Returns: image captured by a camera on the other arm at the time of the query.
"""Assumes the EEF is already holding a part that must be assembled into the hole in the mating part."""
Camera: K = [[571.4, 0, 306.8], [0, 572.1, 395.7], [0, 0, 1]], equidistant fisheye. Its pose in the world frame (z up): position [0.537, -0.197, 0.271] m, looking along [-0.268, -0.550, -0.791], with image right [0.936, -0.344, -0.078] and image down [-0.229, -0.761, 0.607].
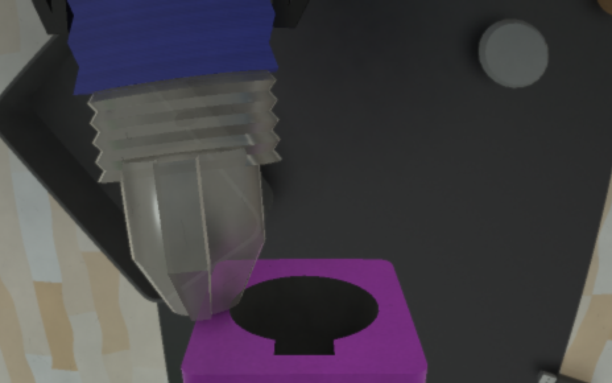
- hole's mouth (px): [304, 305]
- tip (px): [205, 302]
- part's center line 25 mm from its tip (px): [189, 169]
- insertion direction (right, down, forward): [0.00, 0.81, 0.58]
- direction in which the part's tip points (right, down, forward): [0.05, 0.86, 0.51]
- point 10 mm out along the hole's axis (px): [303, 254]
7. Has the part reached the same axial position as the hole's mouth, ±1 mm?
yes
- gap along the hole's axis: 1 mm
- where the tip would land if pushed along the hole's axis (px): [205, 305]
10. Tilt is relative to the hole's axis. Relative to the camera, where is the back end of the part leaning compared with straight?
Away from the camera
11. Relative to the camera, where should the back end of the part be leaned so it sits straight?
Toward the camera
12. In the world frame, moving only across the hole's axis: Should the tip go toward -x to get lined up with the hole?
no
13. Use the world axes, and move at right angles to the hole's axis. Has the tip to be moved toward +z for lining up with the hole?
no
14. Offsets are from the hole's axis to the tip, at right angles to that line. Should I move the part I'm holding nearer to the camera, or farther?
I should move it nearer.
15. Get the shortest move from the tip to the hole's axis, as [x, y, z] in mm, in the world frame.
[17.2, -6.3, -1.3]
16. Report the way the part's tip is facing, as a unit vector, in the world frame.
[-0.28, -0.95, 0.12]
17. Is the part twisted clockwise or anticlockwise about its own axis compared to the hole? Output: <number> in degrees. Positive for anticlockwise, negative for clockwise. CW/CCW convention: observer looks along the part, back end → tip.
4.1
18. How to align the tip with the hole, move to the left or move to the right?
right
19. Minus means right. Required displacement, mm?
-18 mm
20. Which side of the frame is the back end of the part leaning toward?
Left
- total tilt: 5.7°
